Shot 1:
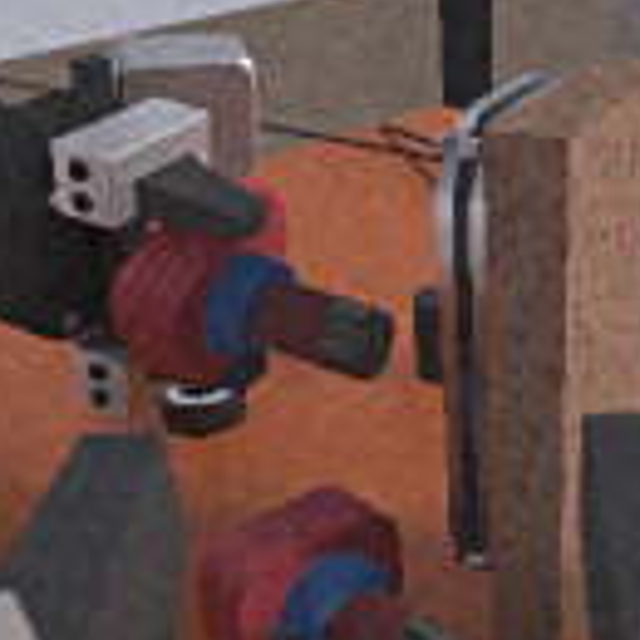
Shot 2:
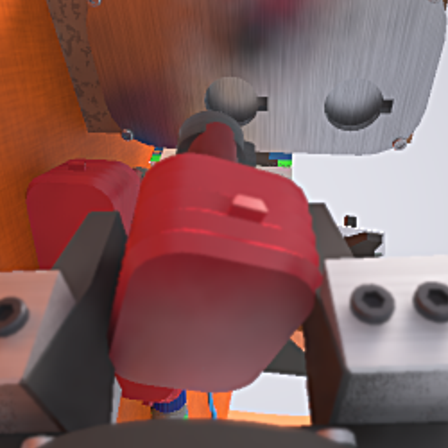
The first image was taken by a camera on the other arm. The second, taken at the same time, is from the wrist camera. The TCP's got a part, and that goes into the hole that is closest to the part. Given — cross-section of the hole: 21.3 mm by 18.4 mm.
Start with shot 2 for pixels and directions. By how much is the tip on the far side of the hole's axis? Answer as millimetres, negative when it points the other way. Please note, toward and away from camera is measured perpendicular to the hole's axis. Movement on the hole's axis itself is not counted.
-4.9
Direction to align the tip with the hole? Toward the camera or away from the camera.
away
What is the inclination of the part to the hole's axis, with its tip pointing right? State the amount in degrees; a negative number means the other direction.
-9
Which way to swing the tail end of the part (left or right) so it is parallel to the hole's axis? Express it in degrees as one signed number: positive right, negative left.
-9
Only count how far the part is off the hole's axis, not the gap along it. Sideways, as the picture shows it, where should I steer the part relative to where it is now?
Further right
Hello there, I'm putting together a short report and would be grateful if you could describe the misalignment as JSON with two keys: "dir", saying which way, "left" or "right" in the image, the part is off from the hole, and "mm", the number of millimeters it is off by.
{"dir": "left", "mm": 2.4}
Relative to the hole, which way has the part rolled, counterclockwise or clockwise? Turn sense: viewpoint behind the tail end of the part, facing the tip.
clockwise
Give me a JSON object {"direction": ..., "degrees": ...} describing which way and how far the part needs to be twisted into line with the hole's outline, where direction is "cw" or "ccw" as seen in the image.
{"direction": "ccw", "degrees": 22}
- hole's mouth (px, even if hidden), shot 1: (484, 381)
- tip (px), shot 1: (378, 348)
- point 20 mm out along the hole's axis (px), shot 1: (407, 364)
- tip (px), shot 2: (211, 138)
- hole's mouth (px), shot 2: (231, 103)
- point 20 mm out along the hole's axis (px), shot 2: (221, 134)
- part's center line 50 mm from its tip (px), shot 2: (204, 283)
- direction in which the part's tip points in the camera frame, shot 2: [-0.01, -0.72, 0.70]
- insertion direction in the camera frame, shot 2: [0.15, -0.68, 0.71]
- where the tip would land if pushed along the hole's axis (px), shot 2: (228, 87)
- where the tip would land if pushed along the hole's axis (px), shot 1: (494, 373)
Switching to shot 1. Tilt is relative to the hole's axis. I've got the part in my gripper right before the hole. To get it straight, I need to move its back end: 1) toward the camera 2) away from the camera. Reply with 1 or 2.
2
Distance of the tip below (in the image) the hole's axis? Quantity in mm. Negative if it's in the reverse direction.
-2.3
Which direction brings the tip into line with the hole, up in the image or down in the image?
down
